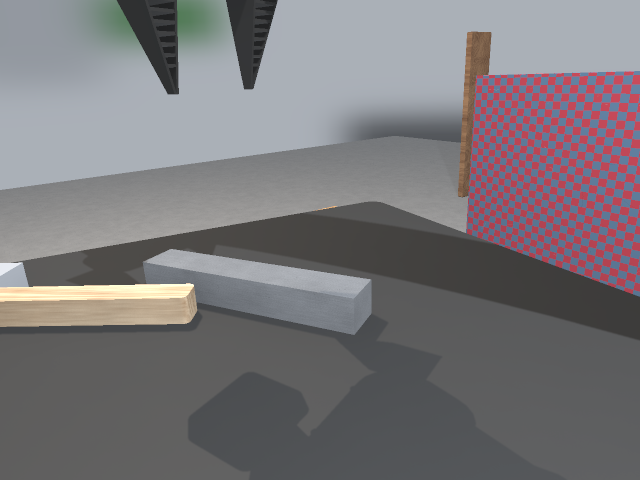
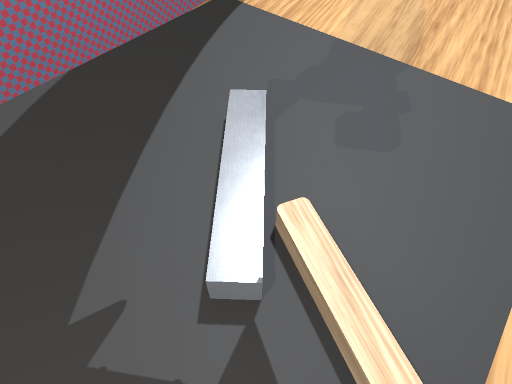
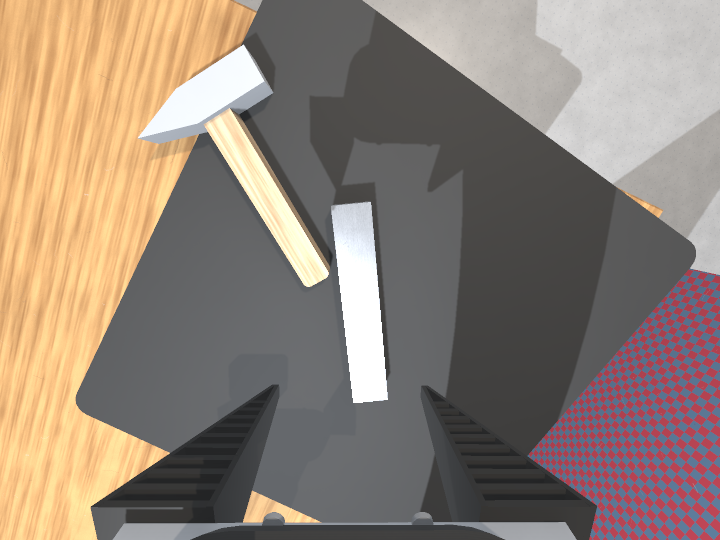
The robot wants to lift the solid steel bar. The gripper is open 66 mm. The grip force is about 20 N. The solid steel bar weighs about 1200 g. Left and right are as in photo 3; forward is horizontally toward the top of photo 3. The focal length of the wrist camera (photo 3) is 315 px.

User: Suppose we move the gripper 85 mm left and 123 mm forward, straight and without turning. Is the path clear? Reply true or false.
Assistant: true

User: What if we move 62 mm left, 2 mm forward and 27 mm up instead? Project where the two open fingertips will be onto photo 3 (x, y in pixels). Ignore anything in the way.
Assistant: [97, 431] and [274, 432]

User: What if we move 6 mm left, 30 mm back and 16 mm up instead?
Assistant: [261, 473] and [411, 473]
